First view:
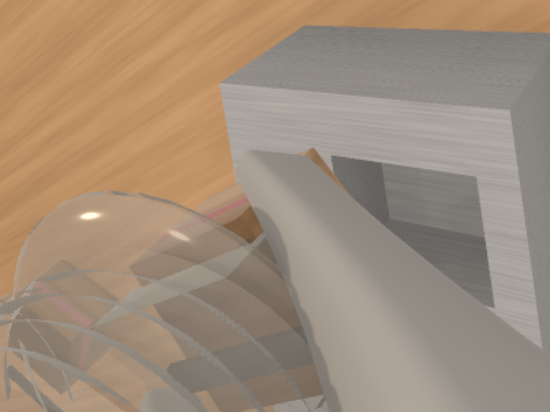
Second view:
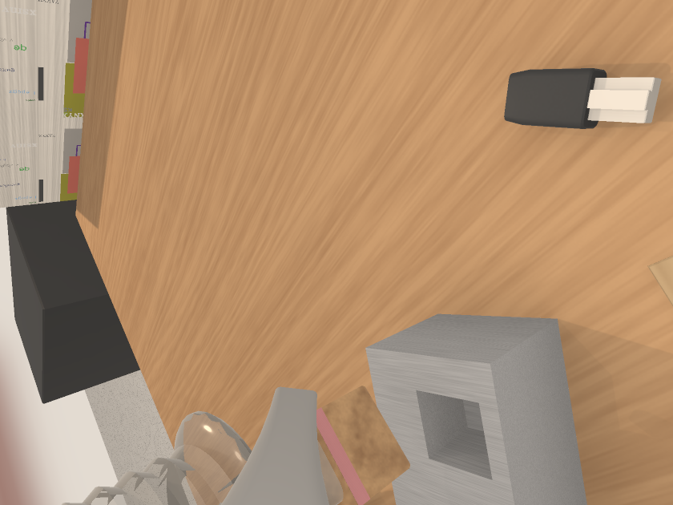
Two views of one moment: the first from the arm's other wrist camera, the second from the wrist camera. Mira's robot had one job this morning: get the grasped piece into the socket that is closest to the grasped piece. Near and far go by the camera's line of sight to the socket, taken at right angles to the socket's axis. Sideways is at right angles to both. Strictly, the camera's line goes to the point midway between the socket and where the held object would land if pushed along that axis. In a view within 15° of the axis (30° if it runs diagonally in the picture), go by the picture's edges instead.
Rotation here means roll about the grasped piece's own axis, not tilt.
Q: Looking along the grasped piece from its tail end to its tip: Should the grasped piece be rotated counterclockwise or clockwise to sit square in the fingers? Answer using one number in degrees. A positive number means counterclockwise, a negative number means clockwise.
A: 30
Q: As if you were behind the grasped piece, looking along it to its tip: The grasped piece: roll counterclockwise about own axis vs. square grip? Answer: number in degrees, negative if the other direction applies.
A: -30
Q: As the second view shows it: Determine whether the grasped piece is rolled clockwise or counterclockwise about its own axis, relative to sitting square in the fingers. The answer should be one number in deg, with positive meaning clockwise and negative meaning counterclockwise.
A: 30
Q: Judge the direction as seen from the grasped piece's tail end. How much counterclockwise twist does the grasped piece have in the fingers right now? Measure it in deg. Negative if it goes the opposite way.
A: -30
